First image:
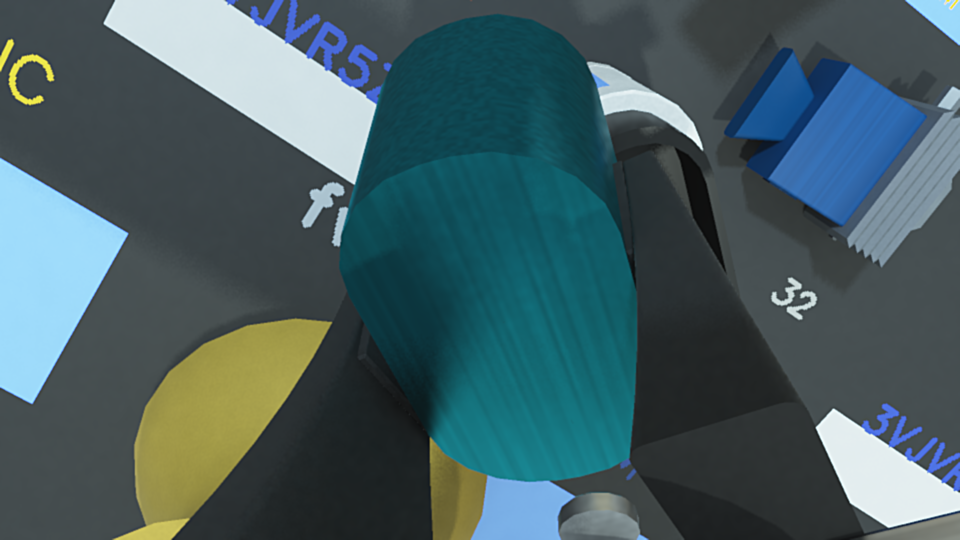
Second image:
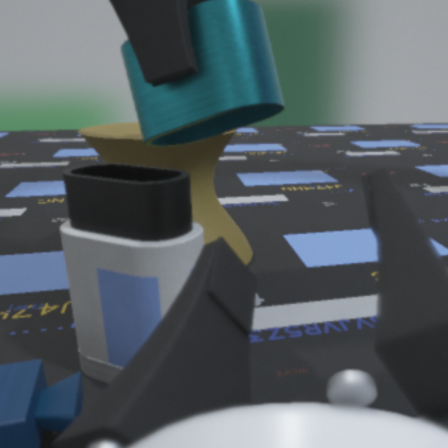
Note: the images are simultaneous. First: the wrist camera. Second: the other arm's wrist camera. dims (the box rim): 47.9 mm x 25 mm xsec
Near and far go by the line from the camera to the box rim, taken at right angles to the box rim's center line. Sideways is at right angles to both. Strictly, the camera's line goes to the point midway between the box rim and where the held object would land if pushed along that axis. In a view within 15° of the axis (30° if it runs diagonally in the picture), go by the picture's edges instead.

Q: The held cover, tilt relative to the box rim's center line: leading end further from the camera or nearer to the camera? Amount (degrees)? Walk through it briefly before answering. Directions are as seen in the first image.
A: Leading end at (514,185)
30 mm back along its center line: (513,321)
If it were straight, that would be at (527,244)
The difference has a component of 68.3 px further from the camera
At about 7.84 px/mm, that's 68.3 / 7.84 = 8.7 mm
Its tail end leans asin(8.7 / 30) = 17° that way, so its leading end points nearer to the camera
Final answer: 17 deg nearer
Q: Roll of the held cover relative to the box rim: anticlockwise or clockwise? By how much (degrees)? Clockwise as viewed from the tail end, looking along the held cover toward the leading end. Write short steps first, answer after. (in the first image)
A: Across its leading end, its midline runs from (417,210) to (616,159)
Matched to the box rim, that would run from (417,209) to (616,161)
So it's rolled about 1° anticlockwise
Final answer: 1 deg anticlockwise
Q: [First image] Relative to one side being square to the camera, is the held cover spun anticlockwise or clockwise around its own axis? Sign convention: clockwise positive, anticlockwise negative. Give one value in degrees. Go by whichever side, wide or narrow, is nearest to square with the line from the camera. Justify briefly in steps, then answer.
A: Across its leading end, its midline runs from (417,210) to (616,159)
Square to the camera, that would run from (411,185) to (618,186)
So it's rolled about 17° anticlockwise
Final answer: -17
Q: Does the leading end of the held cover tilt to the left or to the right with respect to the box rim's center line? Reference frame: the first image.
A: Right
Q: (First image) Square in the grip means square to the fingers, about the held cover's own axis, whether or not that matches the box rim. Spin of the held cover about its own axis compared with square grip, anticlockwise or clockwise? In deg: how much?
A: 11 deg clockwise
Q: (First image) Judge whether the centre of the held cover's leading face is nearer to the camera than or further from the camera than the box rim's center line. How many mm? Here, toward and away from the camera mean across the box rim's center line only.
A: 27.6 mm nearer
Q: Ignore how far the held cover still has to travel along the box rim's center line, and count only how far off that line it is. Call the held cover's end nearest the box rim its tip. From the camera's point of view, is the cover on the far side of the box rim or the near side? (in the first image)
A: The near side
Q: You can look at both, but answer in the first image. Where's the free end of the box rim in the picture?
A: (659,260)
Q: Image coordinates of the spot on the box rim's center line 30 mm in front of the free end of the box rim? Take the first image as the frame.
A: (705,327)
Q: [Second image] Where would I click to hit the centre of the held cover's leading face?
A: (213,127)
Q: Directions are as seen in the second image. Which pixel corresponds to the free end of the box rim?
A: (125,172)
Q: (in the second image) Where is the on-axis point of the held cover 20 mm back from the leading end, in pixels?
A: (200,72)
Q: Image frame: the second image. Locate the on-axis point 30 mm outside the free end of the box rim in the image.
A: (116,83)
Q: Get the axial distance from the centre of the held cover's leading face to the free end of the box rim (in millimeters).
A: 15.0
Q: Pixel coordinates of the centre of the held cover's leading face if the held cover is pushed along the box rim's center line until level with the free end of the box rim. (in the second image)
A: (215,168)
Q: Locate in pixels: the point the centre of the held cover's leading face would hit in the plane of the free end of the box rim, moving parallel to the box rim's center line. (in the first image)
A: (510,165)
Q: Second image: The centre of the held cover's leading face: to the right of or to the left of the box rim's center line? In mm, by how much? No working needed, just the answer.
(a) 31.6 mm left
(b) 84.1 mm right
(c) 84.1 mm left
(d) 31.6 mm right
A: d
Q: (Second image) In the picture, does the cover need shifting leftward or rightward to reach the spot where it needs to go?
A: It needs shifting leftward.
